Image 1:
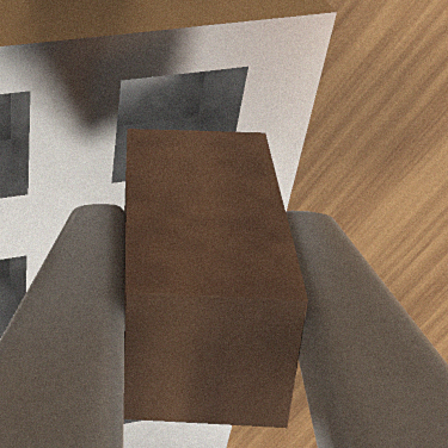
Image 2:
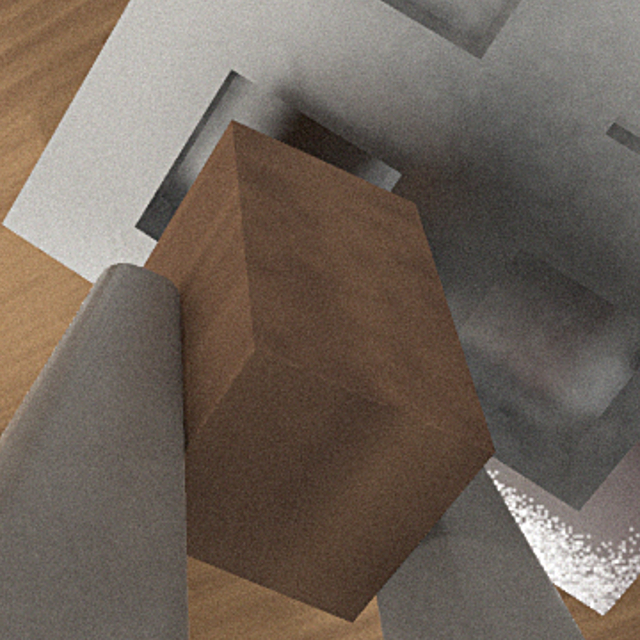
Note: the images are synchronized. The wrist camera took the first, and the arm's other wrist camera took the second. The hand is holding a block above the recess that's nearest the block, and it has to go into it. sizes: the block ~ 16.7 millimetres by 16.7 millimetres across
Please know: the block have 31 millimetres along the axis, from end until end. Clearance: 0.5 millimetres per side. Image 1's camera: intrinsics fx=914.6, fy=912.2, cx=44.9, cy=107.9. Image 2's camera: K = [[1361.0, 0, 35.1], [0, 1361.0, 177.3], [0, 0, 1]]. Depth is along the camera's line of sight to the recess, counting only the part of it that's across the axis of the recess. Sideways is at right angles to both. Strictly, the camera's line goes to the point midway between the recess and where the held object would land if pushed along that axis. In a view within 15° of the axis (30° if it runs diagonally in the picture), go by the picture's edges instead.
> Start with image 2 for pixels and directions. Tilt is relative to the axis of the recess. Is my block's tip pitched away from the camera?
No.

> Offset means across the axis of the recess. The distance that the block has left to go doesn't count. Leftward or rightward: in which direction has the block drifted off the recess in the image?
Rightward

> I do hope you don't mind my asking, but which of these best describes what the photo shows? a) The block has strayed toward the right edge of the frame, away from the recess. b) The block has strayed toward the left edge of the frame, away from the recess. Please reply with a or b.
a

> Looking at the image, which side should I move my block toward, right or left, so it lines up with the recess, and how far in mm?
Left, 2.2 mm

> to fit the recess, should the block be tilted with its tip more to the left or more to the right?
right

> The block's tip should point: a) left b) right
b

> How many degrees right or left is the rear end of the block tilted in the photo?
17° right.

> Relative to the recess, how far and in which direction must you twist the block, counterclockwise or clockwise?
Twist it 2° clockwise.

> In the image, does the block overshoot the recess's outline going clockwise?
No.

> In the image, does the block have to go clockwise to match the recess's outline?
Yes.
